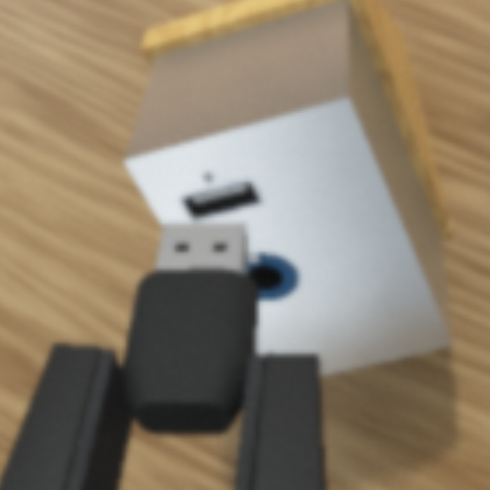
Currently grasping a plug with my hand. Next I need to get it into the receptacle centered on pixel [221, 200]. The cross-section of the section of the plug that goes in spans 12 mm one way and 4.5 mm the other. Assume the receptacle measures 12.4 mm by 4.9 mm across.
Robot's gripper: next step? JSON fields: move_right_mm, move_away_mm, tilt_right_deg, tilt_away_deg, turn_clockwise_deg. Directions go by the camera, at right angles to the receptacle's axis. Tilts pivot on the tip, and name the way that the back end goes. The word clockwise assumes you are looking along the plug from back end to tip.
{"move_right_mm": 1.5, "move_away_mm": 9.0, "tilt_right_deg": -1, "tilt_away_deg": 1, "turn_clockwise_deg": -18}

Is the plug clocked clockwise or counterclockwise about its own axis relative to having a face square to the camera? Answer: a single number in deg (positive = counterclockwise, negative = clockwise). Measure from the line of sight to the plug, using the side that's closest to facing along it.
12.0
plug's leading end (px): (206, 233)
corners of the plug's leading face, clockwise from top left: (163, 221), (246, 220), (248, 244), (167, 244)
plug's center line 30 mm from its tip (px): (185, 395)
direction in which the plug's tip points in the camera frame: [-0.05, -0.52, 0.85]
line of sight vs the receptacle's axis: 41.4°

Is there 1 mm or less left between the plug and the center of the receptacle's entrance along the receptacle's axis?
no
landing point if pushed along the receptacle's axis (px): (218, 156)
